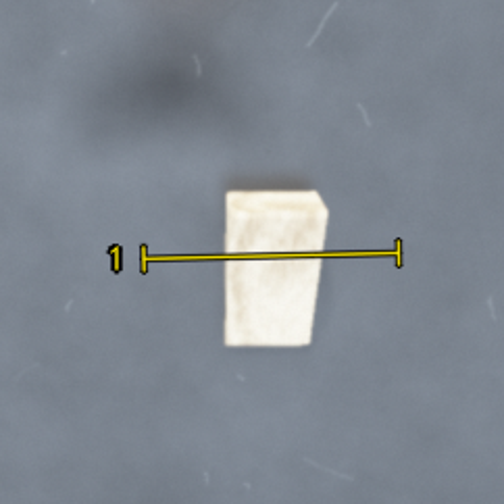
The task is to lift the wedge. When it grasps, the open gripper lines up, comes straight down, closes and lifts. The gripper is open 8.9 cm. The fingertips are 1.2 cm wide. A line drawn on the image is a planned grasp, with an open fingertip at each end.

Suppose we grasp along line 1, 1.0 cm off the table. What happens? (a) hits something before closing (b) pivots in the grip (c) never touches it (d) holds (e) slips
d
